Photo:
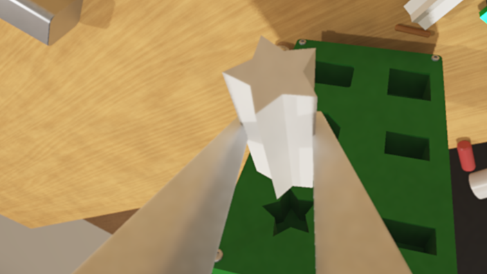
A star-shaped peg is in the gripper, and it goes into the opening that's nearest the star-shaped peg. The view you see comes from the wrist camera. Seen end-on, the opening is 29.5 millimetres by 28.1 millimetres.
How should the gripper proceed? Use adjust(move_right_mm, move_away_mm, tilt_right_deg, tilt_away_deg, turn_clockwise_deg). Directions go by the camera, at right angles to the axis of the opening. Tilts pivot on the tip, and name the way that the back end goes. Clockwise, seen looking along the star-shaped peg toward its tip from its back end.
adjust(-1.3, 5.1, 0, 13, 14)
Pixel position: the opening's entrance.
(289, 211)
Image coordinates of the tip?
(287, 170)
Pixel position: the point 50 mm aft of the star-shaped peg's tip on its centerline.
(279, 108)
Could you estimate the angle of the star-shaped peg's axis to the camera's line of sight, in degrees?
21°
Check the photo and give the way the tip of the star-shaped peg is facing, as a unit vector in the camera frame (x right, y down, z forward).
[-0.01, 0.50, 0.86]
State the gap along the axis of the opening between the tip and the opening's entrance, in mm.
46.9 mm
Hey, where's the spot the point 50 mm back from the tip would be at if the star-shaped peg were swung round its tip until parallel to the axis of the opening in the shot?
(277, 79)
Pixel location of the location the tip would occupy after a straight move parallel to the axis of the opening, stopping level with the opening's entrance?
(293, 220)
